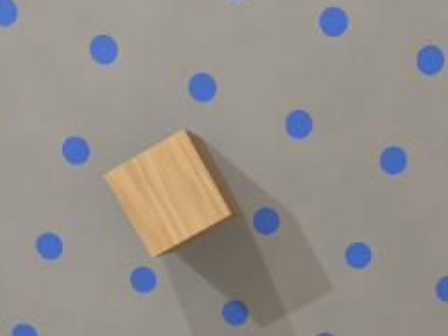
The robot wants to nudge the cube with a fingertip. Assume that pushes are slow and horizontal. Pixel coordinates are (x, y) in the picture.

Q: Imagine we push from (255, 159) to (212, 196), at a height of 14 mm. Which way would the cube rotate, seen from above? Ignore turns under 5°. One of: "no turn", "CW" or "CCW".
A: CW
